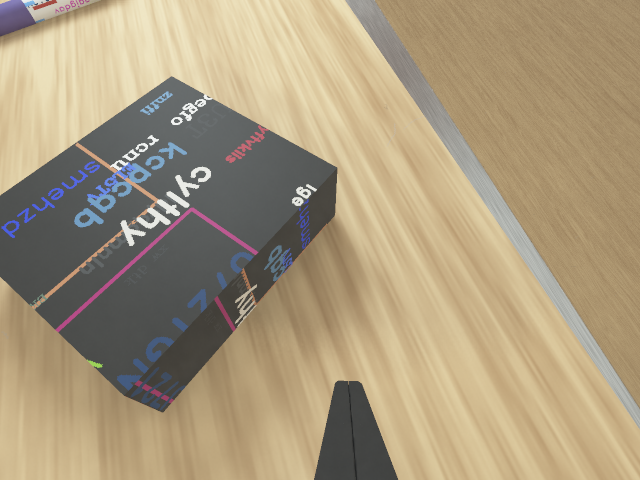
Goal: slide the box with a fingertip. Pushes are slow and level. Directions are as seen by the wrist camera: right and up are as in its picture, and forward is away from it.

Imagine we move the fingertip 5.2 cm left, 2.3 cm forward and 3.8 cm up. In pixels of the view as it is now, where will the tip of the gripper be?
[206, 263]

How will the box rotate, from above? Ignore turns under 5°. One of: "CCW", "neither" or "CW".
neither
